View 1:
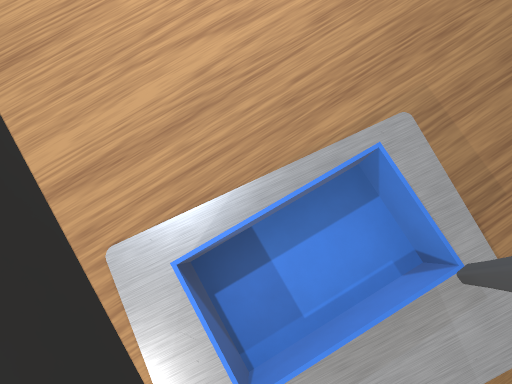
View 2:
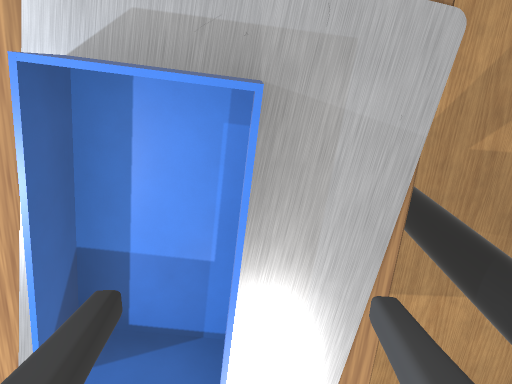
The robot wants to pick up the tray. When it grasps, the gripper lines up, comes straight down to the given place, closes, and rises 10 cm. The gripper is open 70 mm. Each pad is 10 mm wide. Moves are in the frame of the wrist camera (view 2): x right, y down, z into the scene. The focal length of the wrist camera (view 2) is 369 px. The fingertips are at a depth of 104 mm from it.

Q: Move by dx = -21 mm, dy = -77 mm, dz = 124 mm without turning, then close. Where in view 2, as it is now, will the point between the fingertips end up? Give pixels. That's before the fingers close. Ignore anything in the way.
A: (217, 119)

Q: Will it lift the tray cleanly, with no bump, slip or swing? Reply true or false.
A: true

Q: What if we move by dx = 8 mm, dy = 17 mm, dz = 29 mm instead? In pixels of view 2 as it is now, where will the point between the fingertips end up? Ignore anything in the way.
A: (270, 328)

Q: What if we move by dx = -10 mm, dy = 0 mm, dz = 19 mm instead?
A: (217, 288)

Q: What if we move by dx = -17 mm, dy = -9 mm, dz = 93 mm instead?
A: (219, 235)

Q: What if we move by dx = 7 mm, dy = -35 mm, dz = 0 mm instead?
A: (270, 180)

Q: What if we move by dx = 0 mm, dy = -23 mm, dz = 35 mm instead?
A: (249, 214)

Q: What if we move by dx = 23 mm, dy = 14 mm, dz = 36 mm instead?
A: (309, 313)
